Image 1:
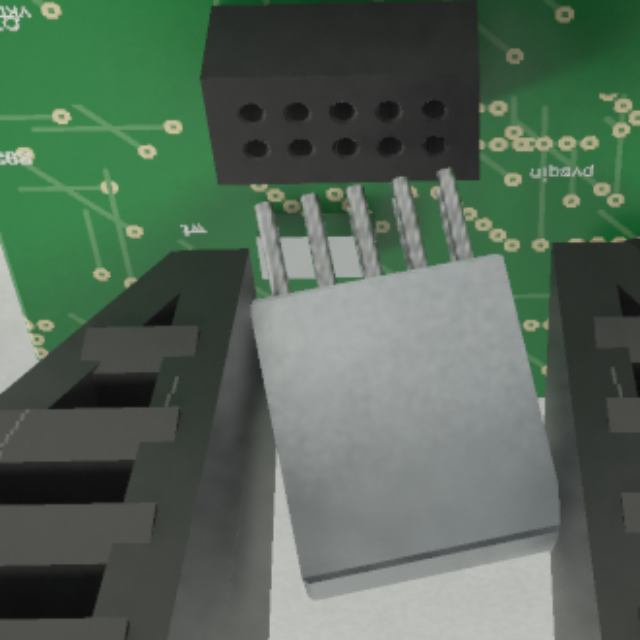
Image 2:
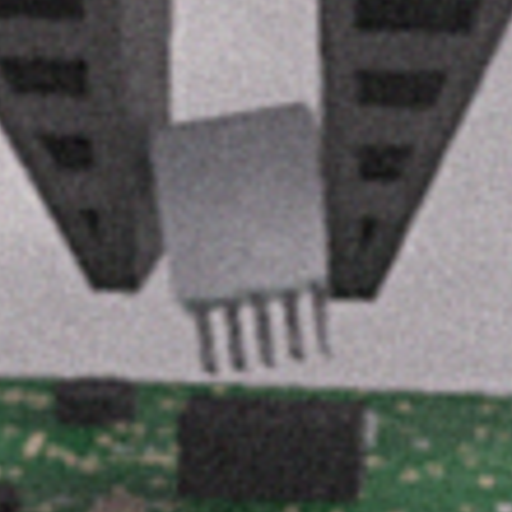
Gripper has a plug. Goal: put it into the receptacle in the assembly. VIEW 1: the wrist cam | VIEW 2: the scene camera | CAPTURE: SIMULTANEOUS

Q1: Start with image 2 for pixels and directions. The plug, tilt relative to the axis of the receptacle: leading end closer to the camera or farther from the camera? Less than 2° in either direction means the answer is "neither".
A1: Closer

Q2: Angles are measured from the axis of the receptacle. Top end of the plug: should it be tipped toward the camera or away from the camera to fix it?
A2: toward

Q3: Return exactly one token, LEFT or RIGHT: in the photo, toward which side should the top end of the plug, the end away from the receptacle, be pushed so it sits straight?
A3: RIGHT

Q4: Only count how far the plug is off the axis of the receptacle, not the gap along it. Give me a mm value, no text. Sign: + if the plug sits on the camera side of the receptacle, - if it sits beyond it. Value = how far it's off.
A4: -2

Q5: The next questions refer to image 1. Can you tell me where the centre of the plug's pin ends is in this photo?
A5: (355, 198)

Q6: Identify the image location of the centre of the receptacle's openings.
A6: (344, 130)

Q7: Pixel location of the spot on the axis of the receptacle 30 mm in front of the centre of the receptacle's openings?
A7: (321, 568)

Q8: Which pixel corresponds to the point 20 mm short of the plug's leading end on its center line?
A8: (430, 543)

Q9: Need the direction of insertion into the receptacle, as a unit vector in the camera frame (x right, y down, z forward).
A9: [-0.02, -0.74, 0.67]

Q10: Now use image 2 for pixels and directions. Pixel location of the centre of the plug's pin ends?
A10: (268, 364)

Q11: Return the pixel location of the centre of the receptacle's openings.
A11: (272, 409)

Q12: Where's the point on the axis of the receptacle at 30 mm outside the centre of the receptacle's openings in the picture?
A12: (270, 59)

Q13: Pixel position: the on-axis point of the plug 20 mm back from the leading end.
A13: (235, 134)

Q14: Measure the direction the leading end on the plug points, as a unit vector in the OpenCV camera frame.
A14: [0.15, 0.98, -0.11]

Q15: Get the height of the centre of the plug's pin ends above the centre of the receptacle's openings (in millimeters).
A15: 3 mm

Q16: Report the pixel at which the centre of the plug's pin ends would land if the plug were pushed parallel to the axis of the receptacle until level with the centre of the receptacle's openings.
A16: (269, 402)

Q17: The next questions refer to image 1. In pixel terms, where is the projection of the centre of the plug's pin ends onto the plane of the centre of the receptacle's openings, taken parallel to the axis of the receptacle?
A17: (357, 158)

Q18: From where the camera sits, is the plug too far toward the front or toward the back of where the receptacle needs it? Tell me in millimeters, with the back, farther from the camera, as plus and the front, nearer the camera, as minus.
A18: +2 mm

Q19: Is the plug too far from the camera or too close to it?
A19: Too far from the camera, by 2 mm.
